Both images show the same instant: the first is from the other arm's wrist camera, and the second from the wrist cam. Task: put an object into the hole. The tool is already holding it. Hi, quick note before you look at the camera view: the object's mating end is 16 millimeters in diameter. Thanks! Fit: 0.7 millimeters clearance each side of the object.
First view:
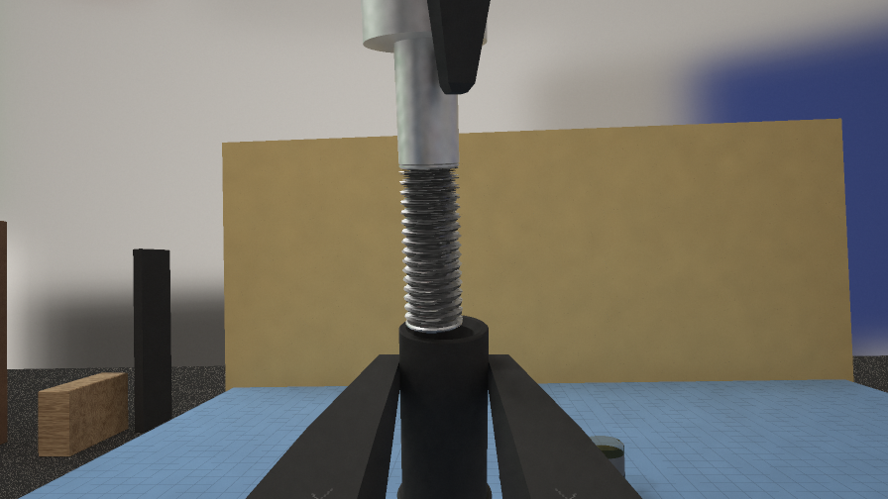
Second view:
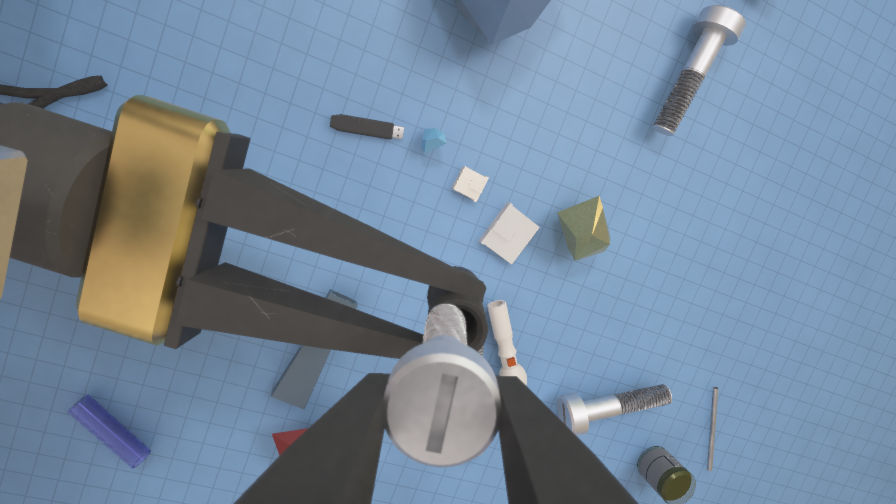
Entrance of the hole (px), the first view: (443, 326)
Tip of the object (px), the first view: (434, 323)
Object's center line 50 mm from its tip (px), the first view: (428, 136)
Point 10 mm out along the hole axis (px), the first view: (443, 292)
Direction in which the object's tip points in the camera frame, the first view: [0.03, 0.98, 0.19]
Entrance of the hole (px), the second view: (457, 329)
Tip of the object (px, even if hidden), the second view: (445, 321)
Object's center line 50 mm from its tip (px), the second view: (443, 365)
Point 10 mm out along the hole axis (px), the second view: (457, 337)
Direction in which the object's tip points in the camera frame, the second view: [0.01, -0.14, 0.99]
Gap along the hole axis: 2.8 mm
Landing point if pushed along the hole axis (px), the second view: (445, 319)
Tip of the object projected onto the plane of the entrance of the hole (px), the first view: (434, 333)

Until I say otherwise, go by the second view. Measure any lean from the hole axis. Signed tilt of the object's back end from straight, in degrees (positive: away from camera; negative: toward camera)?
-2°

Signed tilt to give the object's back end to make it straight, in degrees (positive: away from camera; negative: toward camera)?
+2°

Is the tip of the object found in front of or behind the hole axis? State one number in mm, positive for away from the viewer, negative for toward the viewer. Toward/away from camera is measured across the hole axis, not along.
-4.3

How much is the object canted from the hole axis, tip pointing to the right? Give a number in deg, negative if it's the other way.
0

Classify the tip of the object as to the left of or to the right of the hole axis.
Left

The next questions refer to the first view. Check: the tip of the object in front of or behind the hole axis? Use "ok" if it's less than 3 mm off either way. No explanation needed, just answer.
In front

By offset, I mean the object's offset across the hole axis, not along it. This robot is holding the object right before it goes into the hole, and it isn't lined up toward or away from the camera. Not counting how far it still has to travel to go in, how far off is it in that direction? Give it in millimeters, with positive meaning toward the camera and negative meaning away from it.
+5.7 mm
